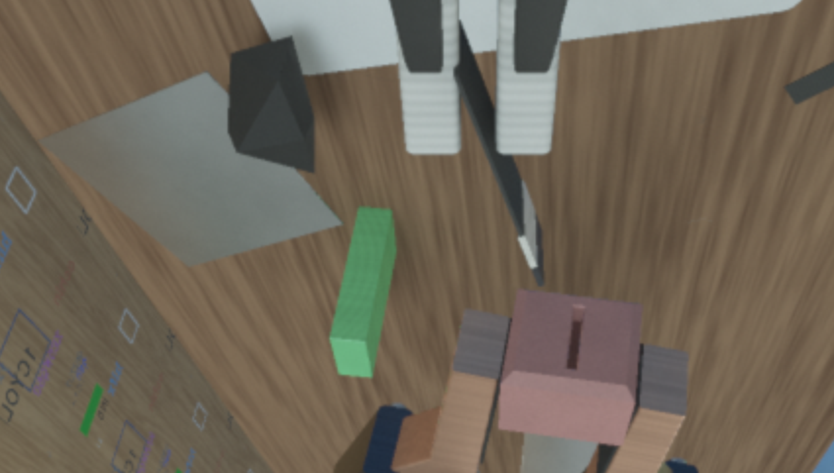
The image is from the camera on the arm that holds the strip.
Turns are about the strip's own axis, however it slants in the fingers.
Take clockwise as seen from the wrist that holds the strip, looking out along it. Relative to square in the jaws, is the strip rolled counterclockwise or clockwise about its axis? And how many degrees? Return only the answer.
clockwise, 1°
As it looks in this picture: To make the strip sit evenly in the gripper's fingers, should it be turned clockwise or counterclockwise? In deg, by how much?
counterclockwise, 1°
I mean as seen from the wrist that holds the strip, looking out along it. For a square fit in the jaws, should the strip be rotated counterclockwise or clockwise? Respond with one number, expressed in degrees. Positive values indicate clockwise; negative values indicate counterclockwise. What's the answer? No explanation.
-1
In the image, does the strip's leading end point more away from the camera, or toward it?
away
